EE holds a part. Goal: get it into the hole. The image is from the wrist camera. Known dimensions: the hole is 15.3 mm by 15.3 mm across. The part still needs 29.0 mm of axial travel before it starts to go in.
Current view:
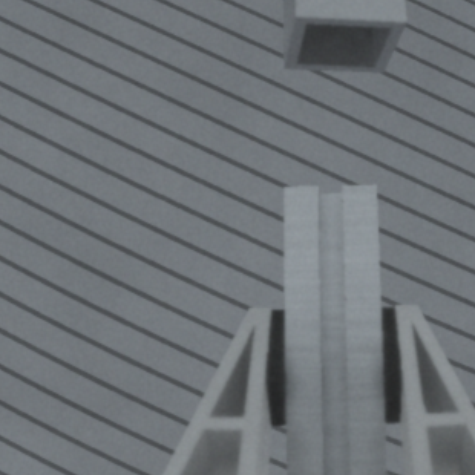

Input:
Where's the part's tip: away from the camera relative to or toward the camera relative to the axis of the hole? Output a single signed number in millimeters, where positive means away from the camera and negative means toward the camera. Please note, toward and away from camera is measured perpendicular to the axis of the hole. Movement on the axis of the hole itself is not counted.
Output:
+1

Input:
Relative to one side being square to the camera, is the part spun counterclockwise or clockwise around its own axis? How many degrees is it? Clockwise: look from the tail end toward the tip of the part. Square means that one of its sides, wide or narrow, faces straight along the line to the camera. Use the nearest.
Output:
Counterclockwise, 1°

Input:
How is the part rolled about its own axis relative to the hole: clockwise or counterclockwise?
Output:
Counterclockwise

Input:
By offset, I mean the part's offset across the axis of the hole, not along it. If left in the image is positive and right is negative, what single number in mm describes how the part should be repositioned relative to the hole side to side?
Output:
-3 mm

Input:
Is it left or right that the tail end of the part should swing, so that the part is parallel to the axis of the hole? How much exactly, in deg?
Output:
Right, 1°

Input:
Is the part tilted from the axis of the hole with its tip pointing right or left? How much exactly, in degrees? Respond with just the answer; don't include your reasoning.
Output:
Right, 1°
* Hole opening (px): (342, 46)
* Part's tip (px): (331, 199)
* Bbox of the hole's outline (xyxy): [296, 23, 392, 67]
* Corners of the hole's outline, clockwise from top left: (306, 23), (392, 27), (375, 67), (296, 64)
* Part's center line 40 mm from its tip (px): (336, 436)
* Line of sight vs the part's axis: 73°
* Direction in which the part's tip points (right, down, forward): [-0.03, -0.93, 0.36]
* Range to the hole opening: 15.1 cm
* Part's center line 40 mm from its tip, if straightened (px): (342, 436)
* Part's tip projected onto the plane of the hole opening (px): (325, 49)
